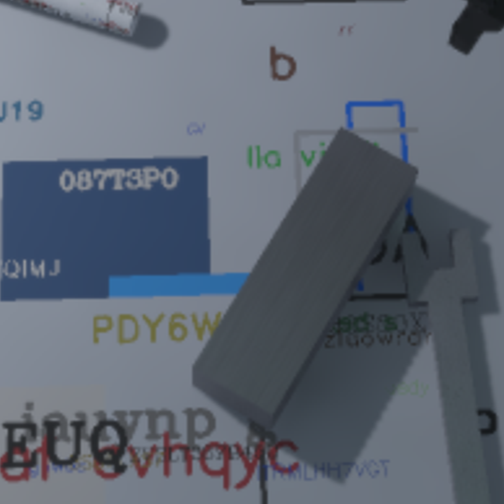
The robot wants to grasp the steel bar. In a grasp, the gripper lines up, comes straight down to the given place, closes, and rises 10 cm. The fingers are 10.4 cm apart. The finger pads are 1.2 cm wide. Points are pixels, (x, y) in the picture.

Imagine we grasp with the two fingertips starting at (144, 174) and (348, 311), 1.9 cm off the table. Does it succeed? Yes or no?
Yes
